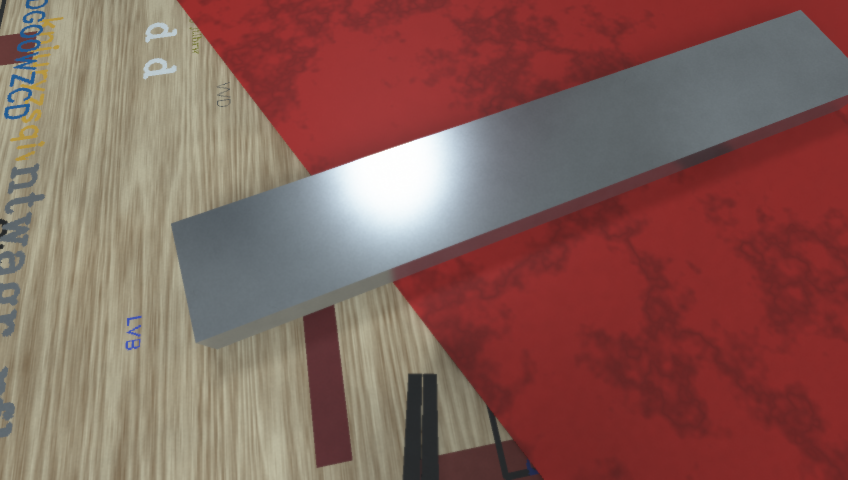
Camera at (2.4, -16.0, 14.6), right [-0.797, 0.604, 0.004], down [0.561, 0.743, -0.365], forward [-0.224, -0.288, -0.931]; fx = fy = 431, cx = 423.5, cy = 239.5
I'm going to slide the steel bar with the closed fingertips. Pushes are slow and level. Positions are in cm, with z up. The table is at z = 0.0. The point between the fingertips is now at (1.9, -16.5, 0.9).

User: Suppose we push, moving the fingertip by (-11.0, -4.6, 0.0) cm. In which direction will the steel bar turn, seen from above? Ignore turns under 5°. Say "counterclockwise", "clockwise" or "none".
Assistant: none
